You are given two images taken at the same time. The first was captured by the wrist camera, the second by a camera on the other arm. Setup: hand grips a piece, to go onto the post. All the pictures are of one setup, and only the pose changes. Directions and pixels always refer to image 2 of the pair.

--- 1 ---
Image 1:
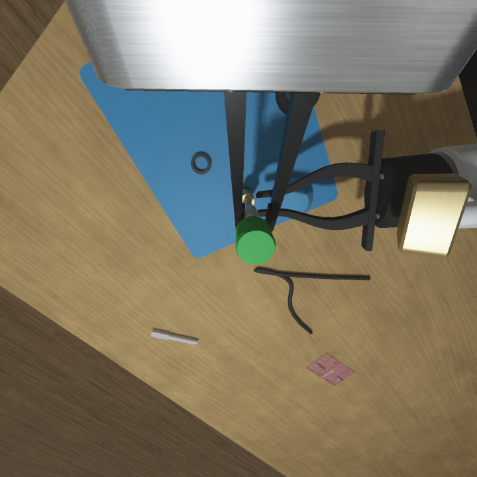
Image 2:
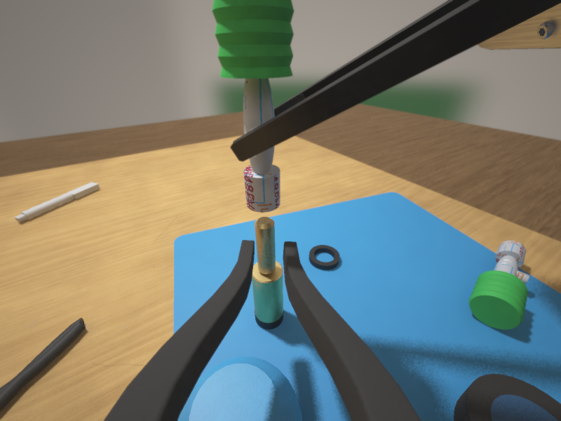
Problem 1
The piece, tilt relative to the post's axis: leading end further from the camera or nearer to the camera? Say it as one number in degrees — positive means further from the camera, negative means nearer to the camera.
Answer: 0
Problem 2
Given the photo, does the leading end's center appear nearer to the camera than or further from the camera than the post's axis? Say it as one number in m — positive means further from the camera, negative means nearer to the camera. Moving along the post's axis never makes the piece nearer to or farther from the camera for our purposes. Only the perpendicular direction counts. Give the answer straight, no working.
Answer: 0.0000
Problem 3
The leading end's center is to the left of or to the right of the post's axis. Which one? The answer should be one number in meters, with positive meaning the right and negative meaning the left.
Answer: 0.0000
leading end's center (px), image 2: [263, 203]
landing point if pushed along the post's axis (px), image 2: [264, 220]
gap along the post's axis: 0.0092 m

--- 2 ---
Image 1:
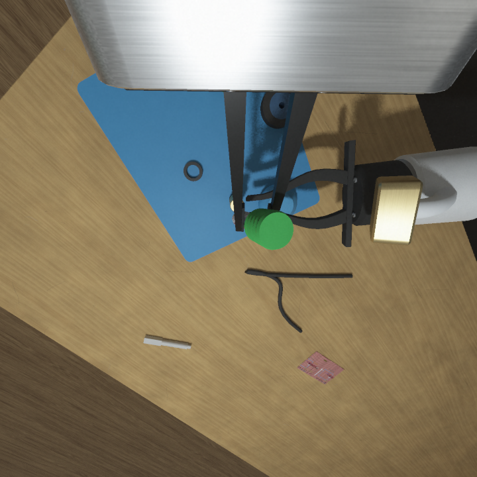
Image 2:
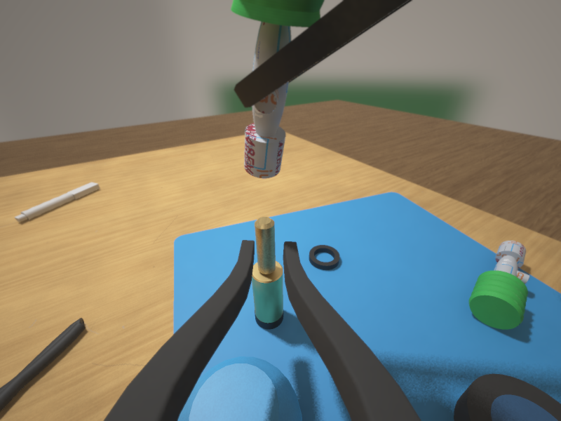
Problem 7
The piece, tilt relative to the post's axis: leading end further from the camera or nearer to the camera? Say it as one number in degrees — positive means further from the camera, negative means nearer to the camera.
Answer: 14
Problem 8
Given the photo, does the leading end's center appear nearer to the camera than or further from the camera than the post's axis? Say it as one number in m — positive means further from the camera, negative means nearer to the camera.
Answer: 0.0015
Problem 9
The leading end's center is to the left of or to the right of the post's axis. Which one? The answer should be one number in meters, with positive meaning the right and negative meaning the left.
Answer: 0.0003
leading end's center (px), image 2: [262, 167]
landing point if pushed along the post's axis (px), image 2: [264, 218]
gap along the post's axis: 0.0261 m

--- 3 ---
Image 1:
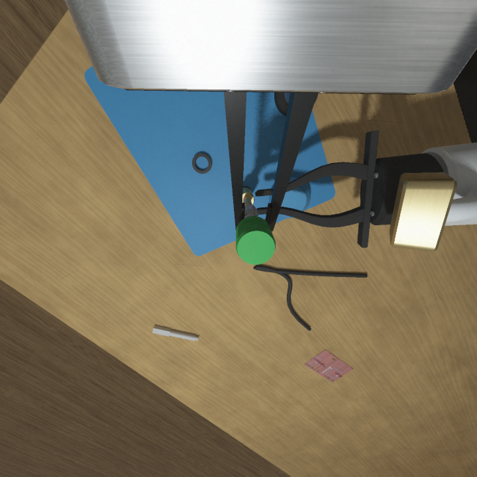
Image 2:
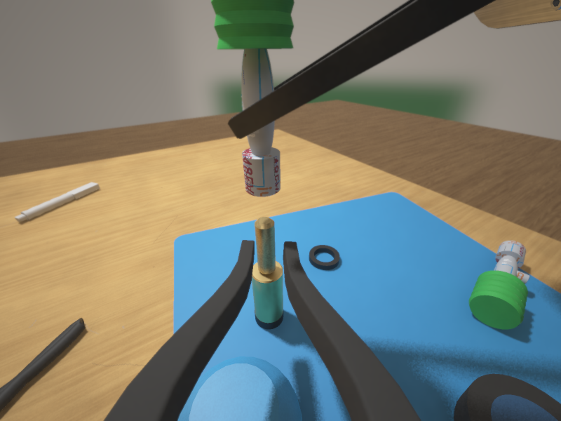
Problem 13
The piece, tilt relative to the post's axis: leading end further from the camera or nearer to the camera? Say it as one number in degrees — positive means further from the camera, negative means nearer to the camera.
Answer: 0
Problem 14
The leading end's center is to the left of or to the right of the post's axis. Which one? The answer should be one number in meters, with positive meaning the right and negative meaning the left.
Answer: 0.0002
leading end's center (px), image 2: [263, 188]
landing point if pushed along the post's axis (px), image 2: [264, 220]
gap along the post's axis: 0.0168 m

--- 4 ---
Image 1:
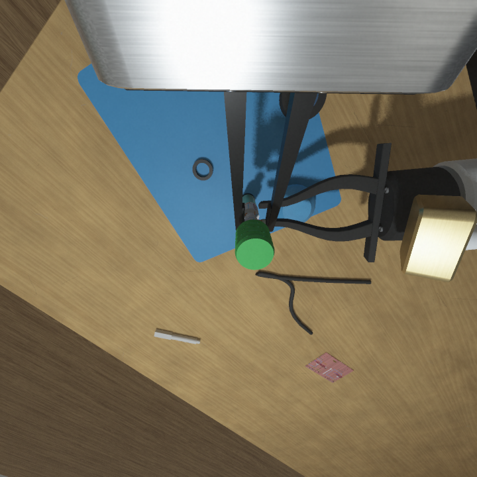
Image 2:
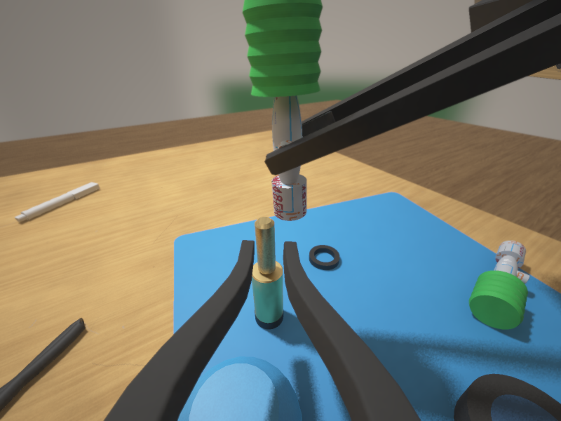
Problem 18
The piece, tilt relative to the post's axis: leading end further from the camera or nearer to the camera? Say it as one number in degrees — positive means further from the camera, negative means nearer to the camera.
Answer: -1
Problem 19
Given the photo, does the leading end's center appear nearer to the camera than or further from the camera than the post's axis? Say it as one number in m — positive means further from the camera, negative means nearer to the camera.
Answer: 0.0006
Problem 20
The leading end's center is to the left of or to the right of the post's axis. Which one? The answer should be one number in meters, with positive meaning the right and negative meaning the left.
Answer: 0.0123
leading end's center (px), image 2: [290, 212]
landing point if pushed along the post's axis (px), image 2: [290, 219]
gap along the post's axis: 0.0040 m

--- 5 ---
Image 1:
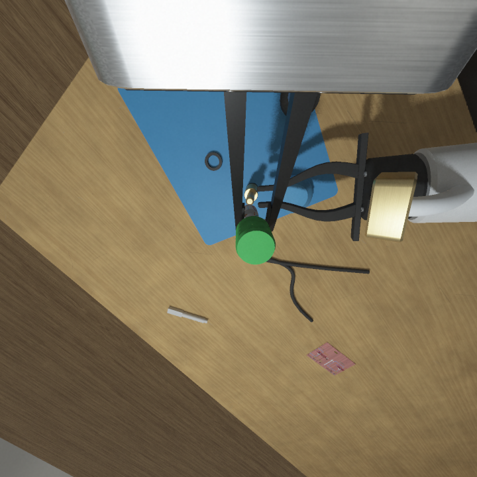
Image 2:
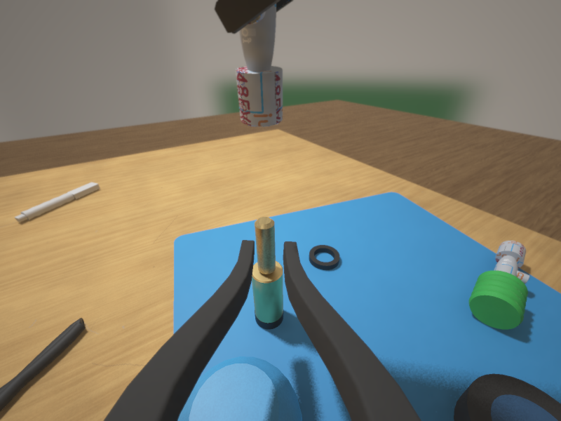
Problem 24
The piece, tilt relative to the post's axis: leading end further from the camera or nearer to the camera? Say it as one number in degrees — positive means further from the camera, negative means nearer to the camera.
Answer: 6
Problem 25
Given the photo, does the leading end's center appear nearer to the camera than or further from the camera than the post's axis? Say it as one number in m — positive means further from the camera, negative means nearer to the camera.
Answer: -0.0017
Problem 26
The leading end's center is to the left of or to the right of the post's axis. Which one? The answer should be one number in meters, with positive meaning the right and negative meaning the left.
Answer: 0.0010
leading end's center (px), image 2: [261, 119]
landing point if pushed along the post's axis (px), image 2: [266, 222]
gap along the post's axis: 0.0461 m

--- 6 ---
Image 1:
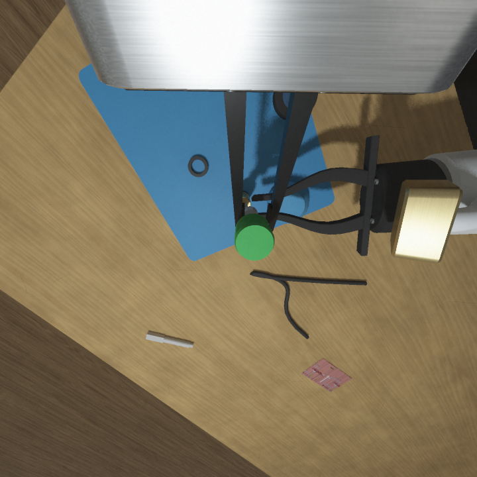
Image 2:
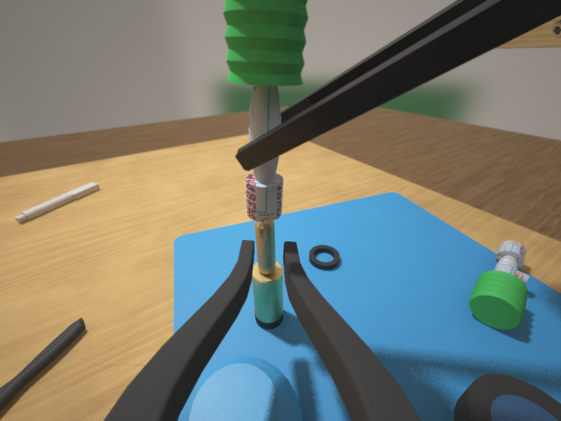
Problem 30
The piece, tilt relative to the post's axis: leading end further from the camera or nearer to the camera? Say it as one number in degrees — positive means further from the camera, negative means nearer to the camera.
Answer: 0
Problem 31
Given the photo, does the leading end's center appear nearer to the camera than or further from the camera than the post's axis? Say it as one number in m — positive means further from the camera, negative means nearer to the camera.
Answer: -0.0052
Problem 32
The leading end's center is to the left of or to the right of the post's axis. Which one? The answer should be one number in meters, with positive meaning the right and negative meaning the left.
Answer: 0.0001
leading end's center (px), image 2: [264, 212]
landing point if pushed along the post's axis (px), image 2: [265, 226]
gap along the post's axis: 0.0077 m
